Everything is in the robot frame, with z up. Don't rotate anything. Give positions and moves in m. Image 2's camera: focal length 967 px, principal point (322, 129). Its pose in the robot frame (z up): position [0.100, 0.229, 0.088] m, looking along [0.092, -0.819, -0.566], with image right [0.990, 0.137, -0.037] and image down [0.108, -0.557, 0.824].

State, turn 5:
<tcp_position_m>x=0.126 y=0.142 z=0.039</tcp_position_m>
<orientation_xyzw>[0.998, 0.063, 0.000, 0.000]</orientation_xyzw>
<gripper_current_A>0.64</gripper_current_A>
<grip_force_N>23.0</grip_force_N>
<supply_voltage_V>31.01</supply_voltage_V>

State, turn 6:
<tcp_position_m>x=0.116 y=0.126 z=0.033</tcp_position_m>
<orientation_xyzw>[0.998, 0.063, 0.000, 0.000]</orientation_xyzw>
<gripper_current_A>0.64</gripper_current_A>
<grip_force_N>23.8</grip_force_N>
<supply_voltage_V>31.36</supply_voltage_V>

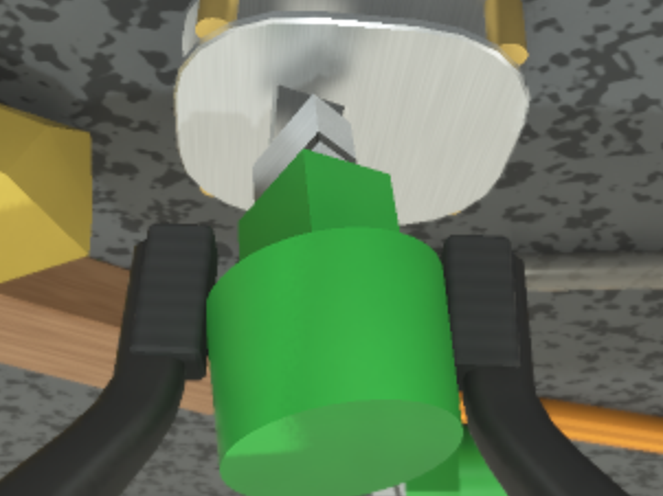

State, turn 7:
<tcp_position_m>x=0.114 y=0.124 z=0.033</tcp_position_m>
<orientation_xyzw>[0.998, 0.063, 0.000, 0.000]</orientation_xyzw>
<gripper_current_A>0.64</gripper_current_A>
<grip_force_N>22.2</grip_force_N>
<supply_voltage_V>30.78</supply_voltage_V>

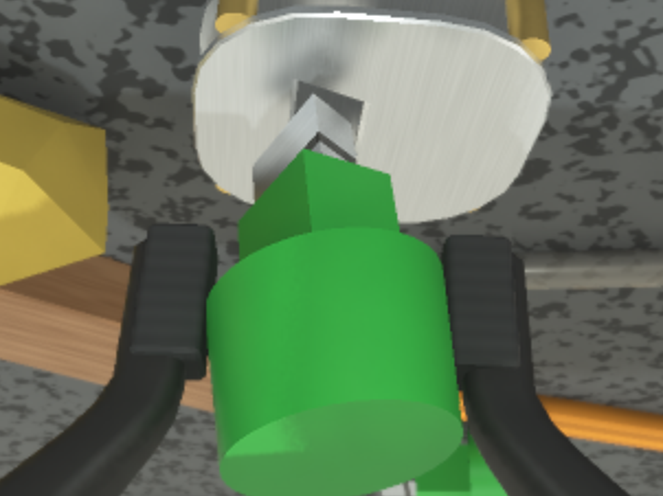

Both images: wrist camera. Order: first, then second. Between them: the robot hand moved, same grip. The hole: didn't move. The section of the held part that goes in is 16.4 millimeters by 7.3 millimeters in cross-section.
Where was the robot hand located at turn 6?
x=0.116 y=0.126 z=0.033
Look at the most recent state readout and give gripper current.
0.64 A
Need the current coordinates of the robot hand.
x=0.114 y=0.124 z=0.033
